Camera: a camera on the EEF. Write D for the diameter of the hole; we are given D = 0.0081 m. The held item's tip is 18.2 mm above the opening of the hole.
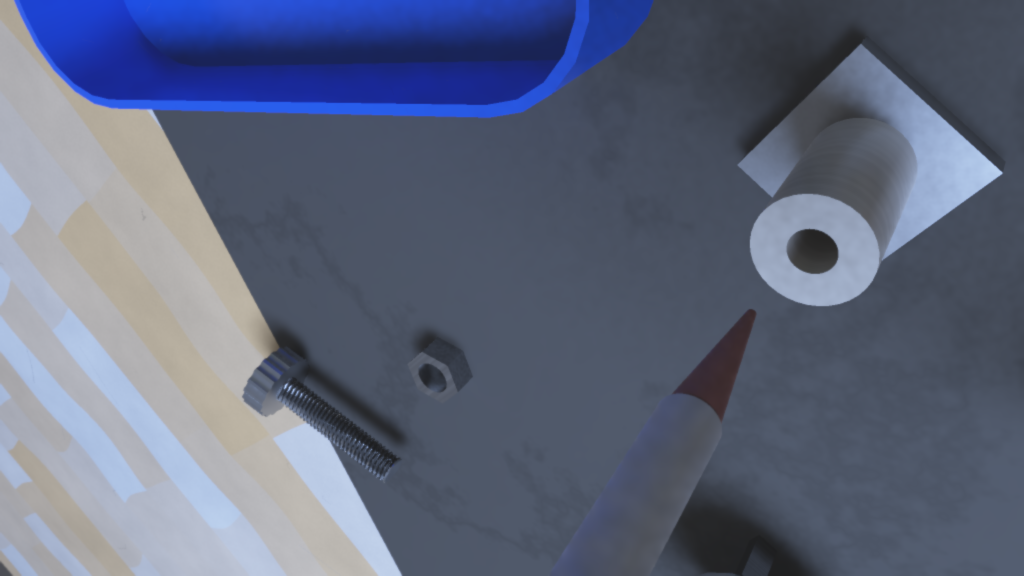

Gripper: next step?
Move the held item 3 mm to the right and 3 mm toward the viewer. Then push it straight in.
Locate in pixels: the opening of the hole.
x=812, y=251
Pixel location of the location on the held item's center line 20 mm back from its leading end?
x=706, y=390
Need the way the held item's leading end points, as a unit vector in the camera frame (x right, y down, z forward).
[0.50, -0.47, 0.73]
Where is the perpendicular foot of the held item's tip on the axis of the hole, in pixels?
x=779, y=309
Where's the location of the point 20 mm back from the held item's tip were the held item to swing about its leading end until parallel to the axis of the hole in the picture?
x=703, y=391
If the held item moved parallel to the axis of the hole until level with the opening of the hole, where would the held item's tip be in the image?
x=786, y=256
